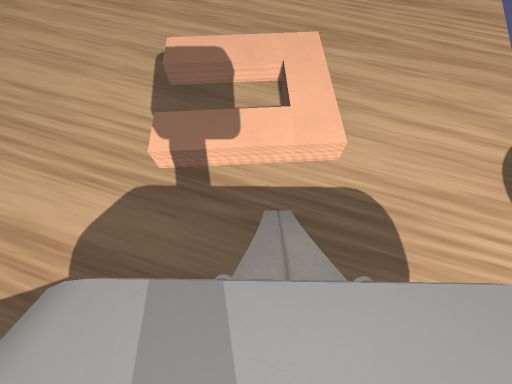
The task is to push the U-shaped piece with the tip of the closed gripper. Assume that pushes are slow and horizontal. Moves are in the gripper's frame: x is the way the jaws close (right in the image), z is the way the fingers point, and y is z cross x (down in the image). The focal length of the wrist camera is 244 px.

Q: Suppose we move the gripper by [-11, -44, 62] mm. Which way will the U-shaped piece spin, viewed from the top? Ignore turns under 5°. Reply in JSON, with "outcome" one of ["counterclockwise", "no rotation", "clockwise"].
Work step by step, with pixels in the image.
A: The push goes from [277, 215] to [256, 95].
In the image, it goes mostly up.
The center of mass is at [255, 93].
The push's line passes through the center of mass.
Pushing up, through the center of mass, slides it with almost no turn.
Answer: {"outcome": "no rotation"}

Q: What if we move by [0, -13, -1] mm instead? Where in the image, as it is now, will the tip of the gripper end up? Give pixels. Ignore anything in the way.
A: [278, 192]
